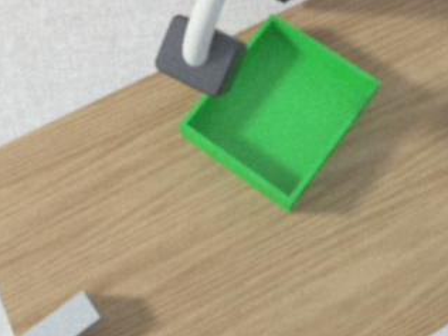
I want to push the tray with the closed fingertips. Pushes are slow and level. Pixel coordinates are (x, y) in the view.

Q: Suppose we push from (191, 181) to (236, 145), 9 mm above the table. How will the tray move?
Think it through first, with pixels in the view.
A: In the view, it goes mostly right.
The center of mass is at (279, 112).
The push's line passes through the center of mass.
Pushing right, through the center of mass, slides it with almost no turn.
Answer: It slides along with almost no turn.
